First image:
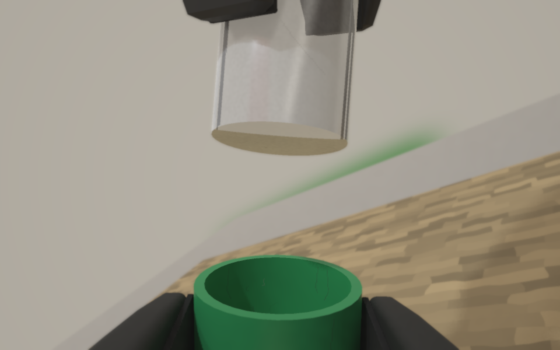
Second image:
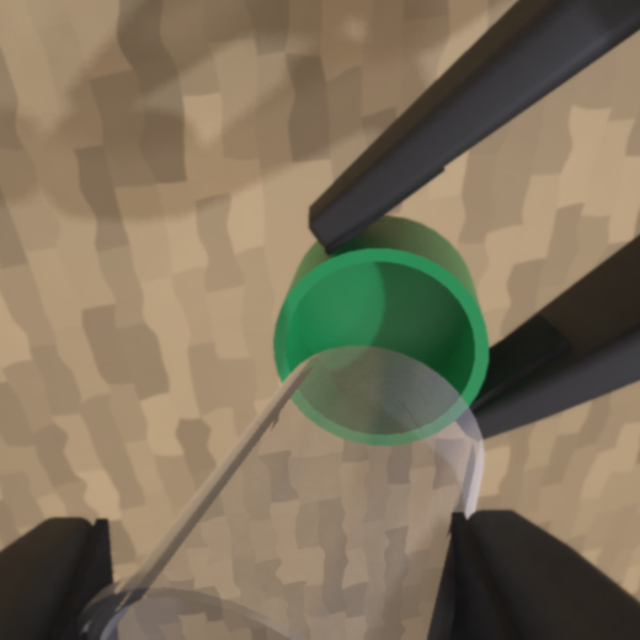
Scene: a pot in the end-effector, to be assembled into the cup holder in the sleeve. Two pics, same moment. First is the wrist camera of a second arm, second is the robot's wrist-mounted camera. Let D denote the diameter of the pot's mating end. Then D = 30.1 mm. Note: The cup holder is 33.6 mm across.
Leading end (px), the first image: (279, 141)
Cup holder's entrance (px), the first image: (277, 280)
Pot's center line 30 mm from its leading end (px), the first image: (288, 16)
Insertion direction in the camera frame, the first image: [-0.01, 0.99, 0.10]
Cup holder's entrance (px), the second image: (378, 351)
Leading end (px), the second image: (373, 441)
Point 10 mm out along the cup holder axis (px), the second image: (377, 374)
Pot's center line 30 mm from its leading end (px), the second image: (301, 596)
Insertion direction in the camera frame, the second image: [0.16, -0.31, 0.94]
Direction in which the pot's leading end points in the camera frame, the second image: [0.38, -0.38, 0.84]
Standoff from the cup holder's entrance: 32.0 mm
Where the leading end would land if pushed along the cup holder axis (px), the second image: (379, 351)
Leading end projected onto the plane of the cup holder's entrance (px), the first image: (277, 280)
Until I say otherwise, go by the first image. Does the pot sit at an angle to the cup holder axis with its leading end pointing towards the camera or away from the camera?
Towards
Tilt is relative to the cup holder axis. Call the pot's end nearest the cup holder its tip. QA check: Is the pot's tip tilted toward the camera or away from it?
The tip is tilted 13.8° toward the camera.
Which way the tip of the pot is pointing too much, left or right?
It points too much to the left.
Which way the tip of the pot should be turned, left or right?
It should be turned to the right.
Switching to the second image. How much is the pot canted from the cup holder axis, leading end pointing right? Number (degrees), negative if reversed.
13.0
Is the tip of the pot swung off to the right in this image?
Yes.
